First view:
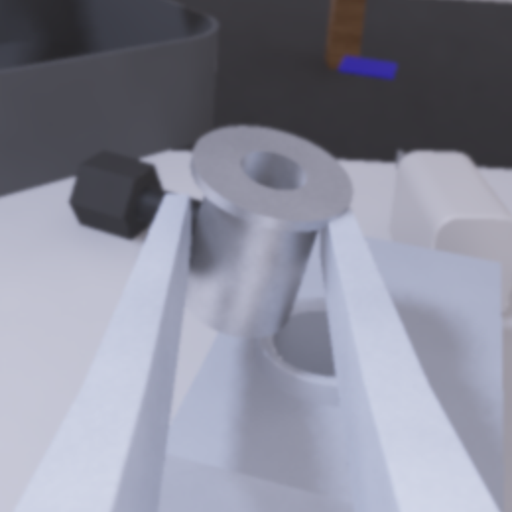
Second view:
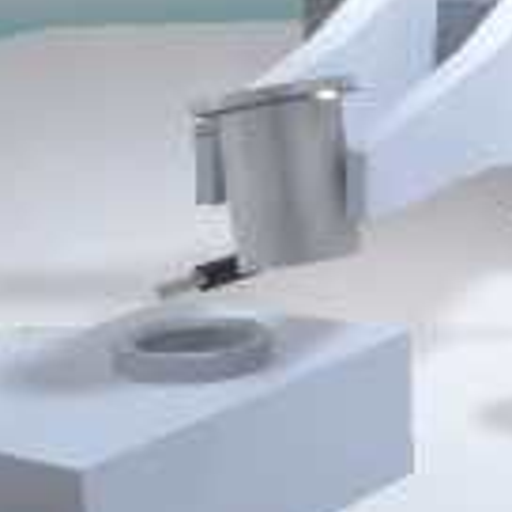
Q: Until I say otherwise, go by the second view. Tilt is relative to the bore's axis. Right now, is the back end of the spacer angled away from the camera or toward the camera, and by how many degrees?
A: Away from the camera, 10 degrees
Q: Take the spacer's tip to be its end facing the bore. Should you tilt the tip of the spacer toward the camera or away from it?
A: away
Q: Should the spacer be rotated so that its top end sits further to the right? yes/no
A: yes
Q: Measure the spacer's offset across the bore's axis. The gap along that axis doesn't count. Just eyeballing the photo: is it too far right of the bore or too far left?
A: It's too far right.
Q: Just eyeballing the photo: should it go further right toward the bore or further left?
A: It should go further left.
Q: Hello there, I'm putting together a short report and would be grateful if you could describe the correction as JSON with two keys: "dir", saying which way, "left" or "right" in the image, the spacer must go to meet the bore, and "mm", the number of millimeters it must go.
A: {"dir": "left", "mm": 20}
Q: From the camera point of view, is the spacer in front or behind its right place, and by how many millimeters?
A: In front, 2 mm
